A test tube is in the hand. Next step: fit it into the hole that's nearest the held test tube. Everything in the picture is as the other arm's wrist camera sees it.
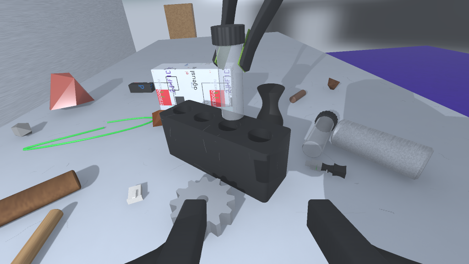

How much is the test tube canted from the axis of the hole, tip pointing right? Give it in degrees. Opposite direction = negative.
0
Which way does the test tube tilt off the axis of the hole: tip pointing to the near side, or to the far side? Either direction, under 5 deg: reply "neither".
neither
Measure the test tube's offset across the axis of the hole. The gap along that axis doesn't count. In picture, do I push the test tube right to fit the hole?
No
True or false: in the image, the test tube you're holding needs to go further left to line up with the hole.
True
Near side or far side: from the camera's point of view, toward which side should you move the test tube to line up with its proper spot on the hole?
Near side
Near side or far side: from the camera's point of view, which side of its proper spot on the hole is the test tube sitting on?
Far side
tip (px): (233, 115)
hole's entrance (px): (229, 125)
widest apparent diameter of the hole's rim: 23 px
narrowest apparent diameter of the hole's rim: 12 px
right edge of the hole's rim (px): (240, 124)
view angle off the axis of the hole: 60 deg
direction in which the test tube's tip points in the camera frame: [0.06, 0.85, 0.52]
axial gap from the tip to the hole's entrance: 6.2 mm
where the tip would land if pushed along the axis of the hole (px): (233, 121)
